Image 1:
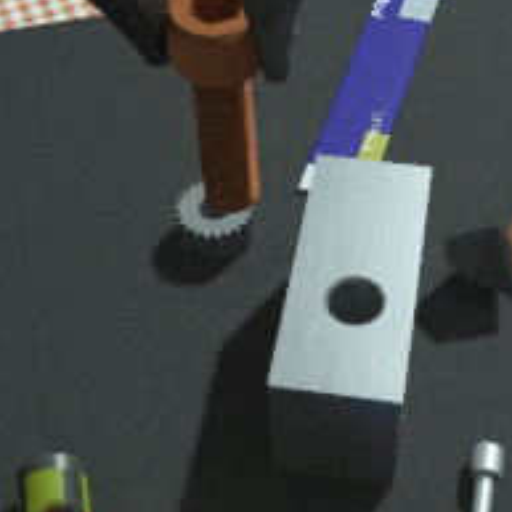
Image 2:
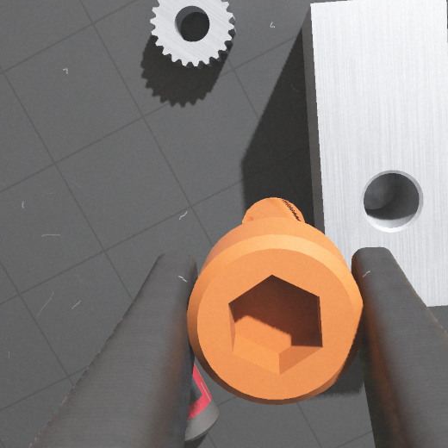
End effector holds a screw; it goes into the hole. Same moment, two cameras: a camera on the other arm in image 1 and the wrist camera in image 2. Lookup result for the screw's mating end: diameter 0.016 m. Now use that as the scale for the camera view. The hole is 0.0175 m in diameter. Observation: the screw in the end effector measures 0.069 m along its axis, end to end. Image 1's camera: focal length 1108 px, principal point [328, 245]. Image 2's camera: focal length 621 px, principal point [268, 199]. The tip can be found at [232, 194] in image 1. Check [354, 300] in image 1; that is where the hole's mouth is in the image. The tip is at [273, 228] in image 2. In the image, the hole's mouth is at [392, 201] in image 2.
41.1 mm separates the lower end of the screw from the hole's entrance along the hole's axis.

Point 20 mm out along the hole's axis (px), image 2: [406, 212]
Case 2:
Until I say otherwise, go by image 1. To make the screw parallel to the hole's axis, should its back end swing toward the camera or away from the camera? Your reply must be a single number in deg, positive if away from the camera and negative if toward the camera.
0.0
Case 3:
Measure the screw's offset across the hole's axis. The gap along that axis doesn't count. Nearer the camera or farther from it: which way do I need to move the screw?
Nearer the camera.
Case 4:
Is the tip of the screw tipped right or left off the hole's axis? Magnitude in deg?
0.0°
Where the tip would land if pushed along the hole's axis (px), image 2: [272, 202]
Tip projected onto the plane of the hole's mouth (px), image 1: [239, 280]
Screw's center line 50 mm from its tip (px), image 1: [220, 64]
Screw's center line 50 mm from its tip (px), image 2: [274, 286]
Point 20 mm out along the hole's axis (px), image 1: [356, 261]
